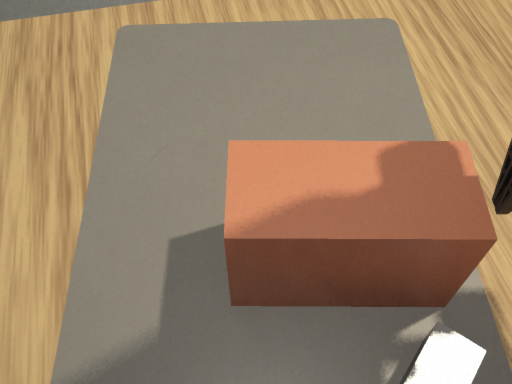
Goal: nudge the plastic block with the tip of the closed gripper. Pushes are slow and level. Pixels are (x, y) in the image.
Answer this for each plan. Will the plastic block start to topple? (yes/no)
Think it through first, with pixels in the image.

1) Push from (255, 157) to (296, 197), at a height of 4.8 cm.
Center of mass: (342, 228)
The push is 4.8 cm up, and the edge of the base is 3.6 cm past the center of mass.
Tipping takes table friction over about 0.8, and most tables have less.
Answer: no
